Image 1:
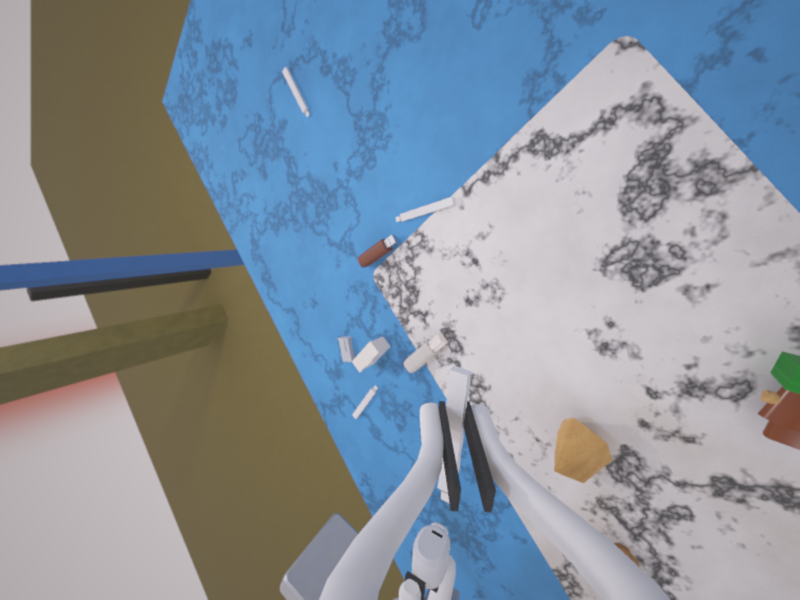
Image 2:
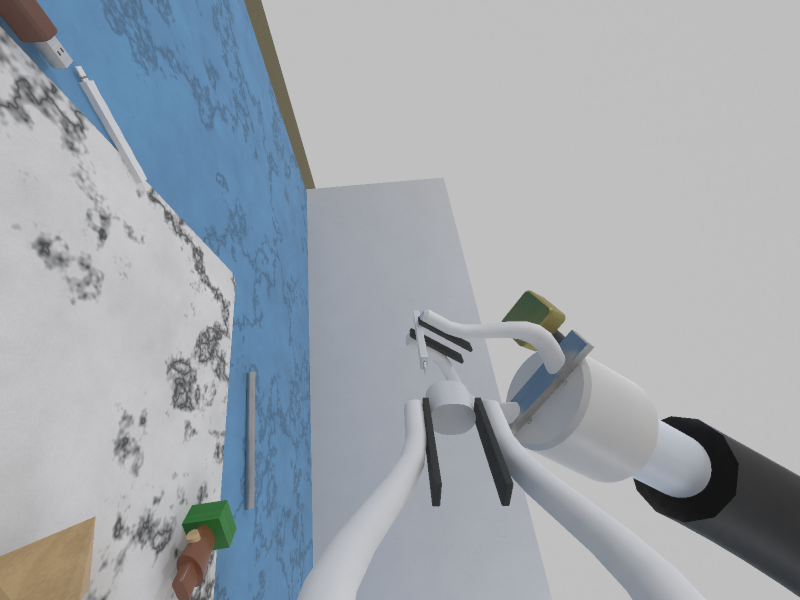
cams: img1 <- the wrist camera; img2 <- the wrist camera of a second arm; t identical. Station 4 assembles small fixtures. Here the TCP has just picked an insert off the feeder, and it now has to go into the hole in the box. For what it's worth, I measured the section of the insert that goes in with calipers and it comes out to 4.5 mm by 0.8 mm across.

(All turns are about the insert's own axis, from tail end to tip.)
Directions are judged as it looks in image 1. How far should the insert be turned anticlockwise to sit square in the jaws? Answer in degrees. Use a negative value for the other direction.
+31
